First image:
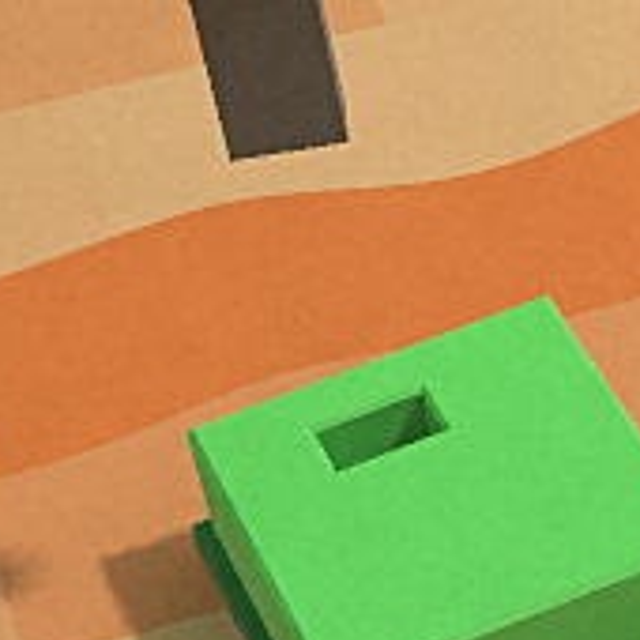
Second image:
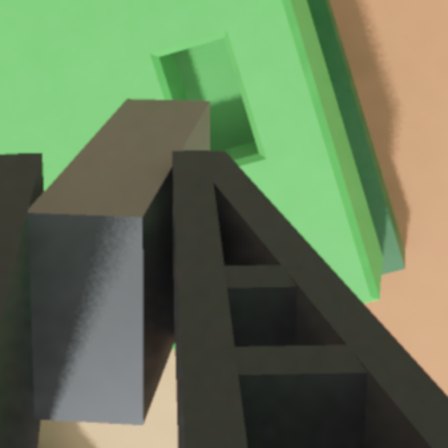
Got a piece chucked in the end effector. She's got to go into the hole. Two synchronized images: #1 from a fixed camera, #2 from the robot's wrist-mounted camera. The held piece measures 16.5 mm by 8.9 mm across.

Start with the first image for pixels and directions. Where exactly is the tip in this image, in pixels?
(288,132)

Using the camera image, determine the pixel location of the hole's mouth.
(378,428)

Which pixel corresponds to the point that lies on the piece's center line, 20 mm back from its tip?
(258,9)

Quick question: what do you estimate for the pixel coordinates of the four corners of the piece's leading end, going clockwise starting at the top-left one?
(228,123), (345,104), (348,142), (230,161)

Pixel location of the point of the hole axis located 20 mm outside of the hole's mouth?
(354,326)

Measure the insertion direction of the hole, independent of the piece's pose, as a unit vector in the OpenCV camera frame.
[0.11, 0.62, 0.78]

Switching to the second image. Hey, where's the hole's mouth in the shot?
(208,106)

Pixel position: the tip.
(168,175)

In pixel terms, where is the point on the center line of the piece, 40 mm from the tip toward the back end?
(98,297)

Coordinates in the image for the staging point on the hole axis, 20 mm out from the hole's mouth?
(186,136)

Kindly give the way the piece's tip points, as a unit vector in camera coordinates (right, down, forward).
[0.14, -0.20, 0.97]

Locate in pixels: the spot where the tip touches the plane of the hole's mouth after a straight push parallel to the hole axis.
(230,85)

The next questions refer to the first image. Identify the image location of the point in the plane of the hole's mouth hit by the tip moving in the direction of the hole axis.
(356,417)

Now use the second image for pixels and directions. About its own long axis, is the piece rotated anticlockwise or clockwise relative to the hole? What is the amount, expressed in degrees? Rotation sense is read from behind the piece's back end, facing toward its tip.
clockwise, 18°

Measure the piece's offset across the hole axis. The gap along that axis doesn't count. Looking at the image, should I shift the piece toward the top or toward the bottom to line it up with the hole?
Shift it toward the bottom of the image.

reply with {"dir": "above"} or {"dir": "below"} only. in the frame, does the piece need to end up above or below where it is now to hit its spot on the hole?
{"dir": "below"}

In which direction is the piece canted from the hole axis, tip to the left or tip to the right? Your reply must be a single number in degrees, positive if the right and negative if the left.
-2

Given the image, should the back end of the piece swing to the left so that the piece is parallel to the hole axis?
yes

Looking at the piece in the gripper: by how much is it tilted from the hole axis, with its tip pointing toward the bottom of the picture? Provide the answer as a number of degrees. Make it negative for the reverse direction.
0
